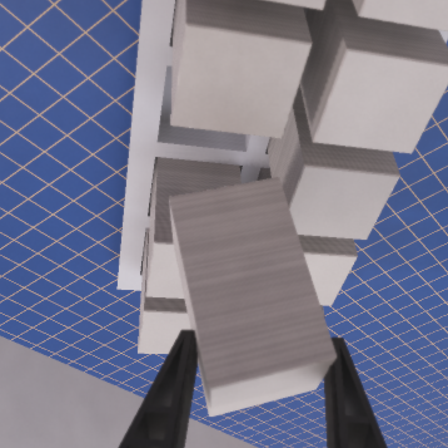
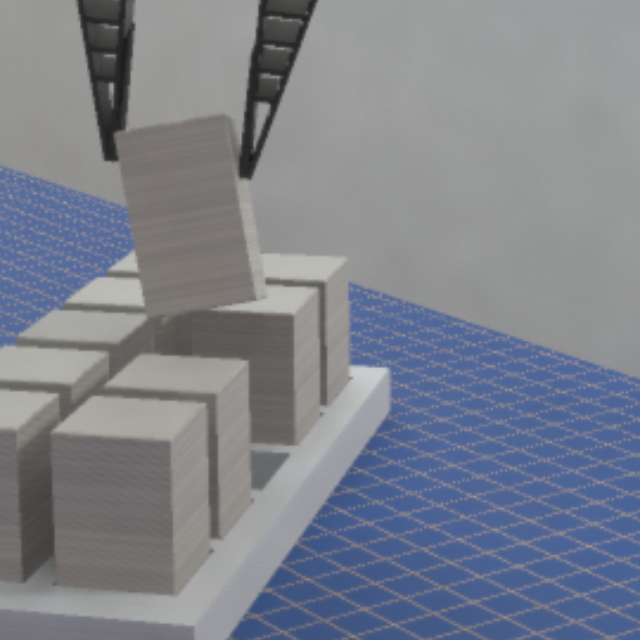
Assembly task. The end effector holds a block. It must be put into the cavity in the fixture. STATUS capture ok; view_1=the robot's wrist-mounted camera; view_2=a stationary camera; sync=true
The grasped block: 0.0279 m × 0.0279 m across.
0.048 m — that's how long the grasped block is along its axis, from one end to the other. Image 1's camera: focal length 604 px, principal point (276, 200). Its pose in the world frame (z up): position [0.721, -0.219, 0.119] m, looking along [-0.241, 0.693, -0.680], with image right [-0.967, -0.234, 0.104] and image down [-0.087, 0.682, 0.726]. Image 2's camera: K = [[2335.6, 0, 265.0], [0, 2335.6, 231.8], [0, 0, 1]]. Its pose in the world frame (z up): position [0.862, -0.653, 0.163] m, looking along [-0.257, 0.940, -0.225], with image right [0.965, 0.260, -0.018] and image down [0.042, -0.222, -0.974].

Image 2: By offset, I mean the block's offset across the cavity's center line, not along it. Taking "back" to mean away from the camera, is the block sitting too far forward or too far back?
too far back
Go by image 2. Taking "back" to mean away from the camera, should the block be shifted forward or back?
forward
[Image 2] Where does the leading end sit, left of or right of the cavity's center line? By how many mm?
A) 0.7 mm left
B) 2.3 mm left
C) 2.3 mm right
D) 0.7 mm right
B
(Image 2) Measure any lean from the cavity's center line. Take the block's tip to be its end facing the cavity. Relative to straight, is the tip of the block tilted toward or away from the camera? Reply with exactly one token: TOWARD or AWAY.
TOWARD
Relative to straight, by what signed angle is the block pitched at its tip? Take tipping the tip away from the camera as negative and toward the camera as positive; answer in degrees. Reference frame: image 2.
+14°
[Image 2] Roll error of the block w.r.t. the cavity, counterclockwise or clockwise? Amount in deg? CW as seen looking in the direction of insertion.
Counterclockwise, 10°
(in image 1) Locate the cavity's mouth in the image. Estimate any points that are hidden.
(209, 111)
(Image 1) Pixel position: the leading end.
(223, 213)
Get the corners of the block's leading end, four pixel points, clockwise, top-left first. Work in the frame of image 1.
(168, 195), (278, 176), (269, 228), (173, 246)
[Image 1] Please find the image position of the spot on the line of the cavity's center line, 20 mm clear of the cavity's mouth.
(211, 155)
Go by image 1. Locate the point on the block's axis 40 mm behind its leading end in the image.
(261, 358)
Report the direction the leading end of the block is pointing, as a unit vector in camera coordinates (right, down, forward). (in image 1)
[-0.26, -0.84, 0.47]
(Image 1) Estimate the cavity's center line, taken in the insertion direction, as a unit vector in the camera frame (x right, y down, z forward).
[-0.10, -0.73, 0.68]
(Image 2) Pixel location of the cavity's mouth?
(221, 467)
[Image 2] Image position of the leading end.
(209, 308)
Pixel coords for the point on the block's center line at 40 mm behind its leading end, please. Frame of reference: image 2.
(181, 154)
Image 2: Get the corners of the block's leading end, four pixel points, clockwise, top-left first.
(147, 320), (163, 316), (268, 297), (256, 300)
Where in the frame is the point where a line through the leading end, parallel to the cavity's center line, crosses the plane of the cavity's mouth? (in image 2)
(212, 466)
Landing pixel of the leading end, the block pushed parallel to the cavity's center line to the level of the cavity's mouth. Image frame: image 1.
(217, 113)
